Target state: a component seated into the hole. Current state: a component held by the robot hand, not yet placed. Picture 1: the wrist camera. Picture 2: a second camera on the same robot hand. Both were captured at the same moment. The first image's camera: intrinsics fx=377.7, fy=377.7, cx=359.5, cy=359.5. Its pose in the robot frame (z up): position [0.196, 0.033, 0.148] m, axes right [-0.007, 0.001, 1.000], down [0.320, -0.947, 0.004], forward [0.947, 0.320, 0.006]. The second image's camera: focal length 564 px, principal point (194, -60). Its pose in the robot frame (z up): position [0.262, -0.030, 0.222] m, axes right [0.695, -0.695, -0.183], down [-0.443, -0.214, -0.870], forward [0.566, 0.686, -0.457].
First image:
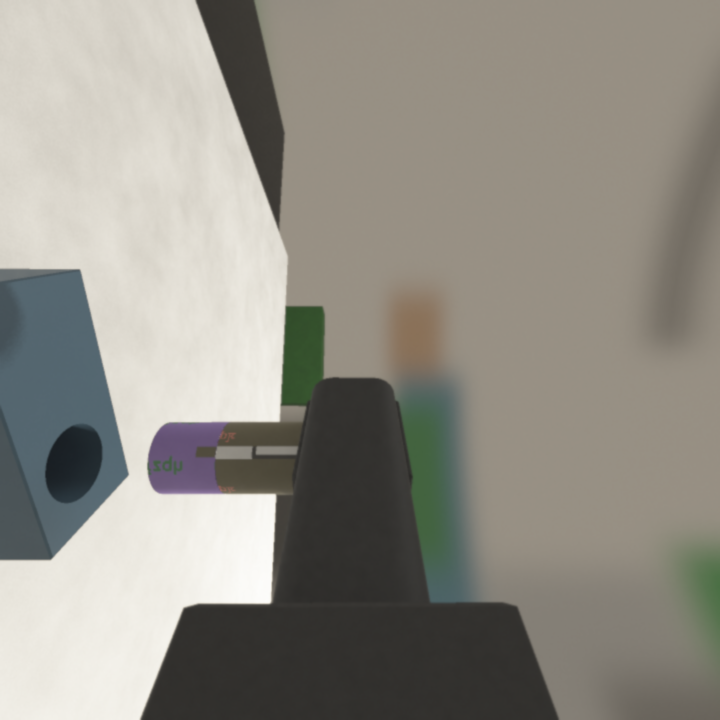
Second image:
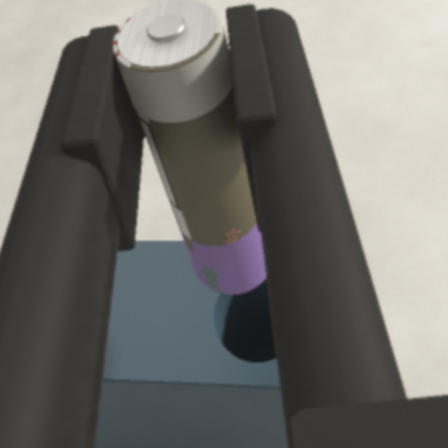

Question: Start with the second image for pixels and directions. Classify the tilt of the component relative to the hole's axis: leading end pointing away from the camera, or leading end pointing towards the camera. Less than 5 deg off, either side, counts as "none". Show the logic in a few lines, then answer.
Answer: Leading end at (233, 251)
50 mm back along its center line: (189, 106)
If it were straight, that would be at (196, 100)
The difference has a component of 3.9 px towards the camera
At about 3.46 px/mm, that's 3.9 / 3.46 = 1.1 mm
Its back end leans asin(1.1 / 50) = 1° that way, so its leading end points away from the camera
Answer: none
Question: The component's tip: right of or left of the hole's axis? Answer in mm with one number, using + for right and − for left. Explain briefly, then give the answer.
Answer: Leading end at (233, 251), hole at (256, 314)
Gap along the axis ≈ 27.6 mm
Pushed straight in, it lands at (249, 314)
Its miss has a component of 7.3 px left
Scale that way ≈ 3.73 px/mm
Offset = 7.3 / 3.73 = 2.0 mm
Answer: -2.0
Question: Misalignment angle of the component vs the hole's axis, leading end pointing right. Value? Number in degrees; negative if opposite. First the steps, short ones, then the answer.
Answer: Leading end at (233, 251)
50 mm back along its center line: (189, 106)
If it were straight, that would be at (196, 100)
The difference has a component of 8.1 px left
At about 4.89 px/mm, that's 8.1 / 4.89 = 1.7 mm
Its back end leans asin(1.7 / 50) = 2° that way, so its leading end points right
Answer: 2
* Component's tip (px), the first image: (166, 457)
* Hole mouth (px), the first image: (76, 462)
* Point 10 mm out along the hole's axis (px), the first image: (109, 462)
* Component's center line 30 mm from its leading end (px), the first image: (265, 457)
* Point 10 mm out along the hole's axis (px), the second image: (251, 292)
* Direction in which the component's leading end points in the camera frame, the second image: [0.21, 0.85, 0.48]
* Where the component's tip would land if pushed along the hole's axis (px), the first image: (74, 457)
